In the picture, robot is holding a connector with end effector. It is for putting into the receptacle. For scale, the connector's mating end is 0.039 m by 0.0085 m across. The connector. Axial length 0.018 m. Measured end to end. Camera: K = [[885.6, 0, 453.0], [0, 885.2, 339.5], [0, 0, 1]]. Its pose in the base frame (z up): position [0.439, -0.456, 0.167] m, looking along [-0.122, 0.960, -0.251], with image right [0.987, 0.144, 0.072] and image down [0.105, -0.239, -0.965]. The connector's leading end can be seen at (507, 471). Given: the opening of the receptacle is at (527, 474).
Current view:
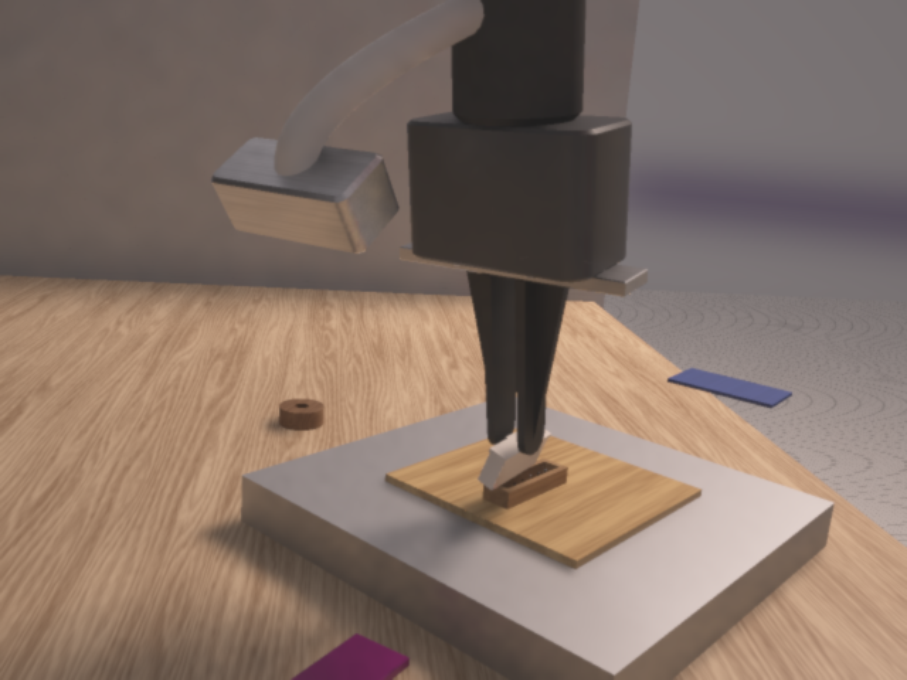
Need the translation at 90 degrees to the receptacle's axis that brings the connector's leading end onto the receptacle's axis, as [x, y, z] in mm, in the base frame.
[9.0, 6.0, 0.0]

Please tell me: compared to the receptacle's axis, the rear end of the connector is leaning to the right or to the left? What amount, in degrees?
right, 17°

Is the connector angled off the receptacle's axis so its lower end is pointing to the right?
no

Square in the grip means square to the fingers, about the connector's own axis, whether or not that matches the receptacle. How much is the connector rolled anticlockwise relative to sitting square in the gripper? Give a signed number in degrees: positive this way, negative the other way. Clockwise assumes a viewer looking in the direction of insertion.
0

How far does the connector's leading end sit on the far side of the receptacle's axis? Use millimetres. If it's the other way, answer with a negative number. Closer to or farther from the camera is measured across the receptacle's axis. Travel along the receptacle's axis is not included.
-5.6

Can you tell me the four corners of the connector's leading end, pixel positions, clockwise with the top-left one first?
(476, 479), (521, 453), (535, 463), (491, 491)

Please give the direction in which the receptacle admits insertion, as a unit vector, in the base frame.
[0.00, 0.00, -1.00]

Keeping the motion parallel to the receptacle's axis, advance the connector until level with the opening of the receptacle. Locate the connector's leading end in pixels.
(506, 477)

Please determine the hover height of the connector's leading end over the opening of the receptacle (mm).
2.7 mm

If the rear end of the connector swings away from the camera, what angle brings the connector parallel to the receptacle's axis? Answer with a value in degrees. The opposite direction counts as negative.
11

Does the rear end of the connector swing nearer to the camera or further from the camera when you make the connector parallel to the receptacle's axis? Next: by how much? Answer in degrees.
further, 11°

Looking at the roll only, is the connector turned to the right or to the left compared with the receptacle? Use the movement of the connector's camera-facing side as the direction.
right

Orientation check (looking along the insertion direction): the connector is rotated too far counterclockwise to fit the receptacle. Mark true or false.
True

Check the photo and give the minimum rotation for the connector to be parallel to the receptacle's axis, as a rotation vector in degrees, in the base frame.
[-10, -18, 0]

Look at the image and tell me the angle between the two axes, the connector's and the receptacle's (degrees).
20°
